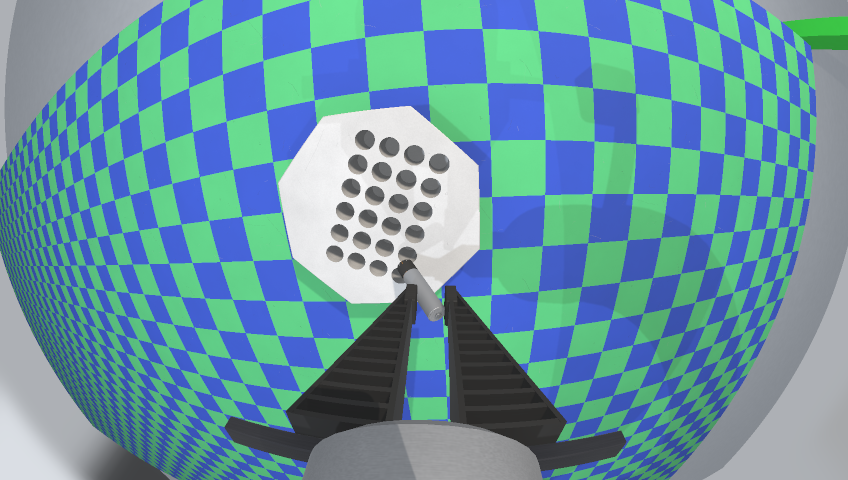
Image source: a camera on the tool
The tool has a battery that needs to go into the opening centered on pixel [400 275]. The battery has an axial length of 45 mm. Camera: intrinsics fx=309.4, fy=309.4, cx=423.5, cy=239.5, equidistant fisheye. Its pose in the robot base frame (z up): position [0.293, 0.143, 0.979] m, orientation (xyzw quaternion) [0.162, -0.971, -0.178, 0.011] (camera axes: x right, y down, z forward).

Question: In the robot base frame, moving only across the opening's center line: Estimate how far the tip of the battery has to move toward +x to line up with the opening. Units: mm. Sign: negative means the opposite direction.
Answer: 0.2
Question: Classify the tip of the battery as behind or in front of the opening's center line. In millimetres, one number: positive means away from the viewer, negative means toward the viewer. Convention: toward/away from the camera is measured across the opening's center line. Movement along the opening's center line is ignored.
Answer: -12.1
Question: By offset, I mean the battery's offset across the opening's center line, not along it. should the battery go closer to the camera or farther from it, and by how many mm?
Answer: farther from the camera, 12.1 mm
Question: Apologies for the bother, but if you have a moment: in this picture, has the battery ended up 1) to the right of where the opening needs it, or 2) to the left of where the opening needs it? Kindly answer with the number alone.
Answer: 1
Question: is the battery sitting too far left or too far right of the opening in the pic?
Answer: too far right
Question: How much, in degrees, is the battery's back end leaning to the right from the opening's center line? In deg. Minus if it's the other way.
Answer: 30
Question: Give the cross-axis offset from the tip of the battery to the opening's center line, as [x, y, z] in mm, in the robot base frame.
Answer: [0.2, 12.2, 0.0]
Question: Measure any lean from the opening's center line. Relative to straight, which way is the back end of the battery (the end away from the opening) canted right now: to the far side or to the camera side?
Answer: Far side
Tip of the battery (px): [404, 265]
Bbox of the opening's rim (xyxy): [391, 267, 409, 283]
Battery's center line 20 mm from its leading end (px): [418, 286]
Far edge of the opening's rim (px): [398, 283]
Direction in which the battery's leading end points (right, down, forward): [-0.43, -0.52, 0.74]
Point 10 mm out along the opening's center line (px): [398, 282]
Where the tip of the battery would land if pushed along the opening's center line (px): [406, 259]
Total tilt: 31°
